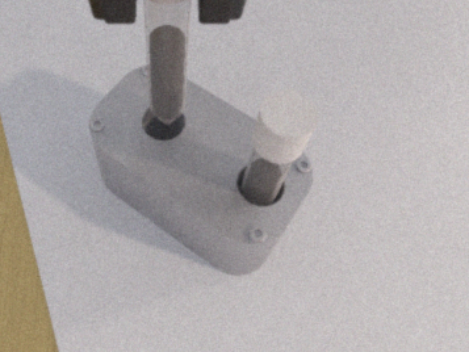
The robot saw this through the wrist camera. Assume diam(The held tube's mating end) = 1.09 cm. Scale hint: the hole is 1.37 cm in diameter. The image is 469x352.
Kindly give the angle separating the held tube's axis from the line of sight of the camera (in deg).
30 deg
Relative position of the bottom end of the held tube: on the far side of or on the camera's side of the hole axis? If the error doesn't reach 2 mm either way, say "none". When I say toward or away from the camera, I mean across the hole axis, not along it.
none
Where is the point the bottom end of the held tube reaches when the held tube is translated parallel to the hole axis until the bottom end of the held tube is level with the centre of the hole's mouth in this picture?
(167, 120)
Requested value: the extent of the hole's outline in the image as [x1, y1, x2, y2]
[141, 102, 184, 139]
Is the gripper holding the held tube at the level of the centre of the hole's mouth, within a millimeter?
Yes
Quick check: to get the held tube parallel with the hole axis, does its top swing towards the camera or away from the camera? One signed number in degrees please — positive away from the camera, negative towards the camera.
0
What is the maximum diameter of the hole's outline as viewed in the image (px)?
43 px
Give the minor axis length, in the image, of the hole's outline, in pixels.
37 px
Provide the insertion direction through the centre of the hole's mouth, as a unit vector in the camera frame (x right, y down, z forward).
[0.00, 0.51, 0.86]
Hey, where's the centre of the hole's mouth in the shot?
(163, 120)
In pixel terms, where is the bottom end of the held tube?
(167, 120)
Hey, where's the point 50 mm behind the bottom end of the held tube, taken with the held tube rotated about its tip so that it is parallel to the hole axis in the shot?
(167, 12)
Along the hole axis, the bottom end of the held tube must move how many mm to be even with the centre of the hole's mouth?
0.2 mm
